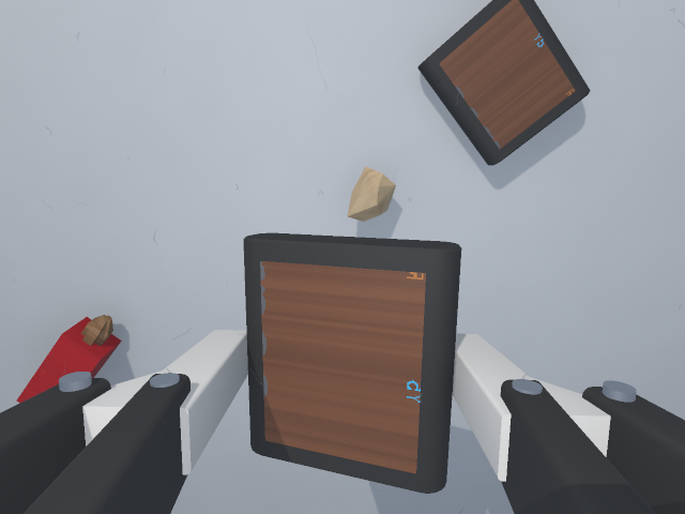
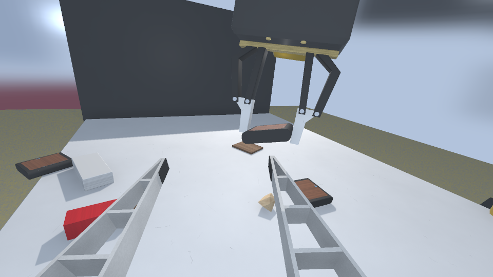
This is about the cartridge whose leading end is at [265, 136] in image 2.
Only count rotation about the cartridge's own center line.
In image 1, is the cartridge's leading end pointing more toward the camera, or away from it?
Away

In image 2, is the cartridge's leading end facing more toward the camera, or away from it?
Toward

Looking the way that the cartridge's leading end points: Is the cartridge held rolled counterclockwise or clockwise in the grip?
Clockwise
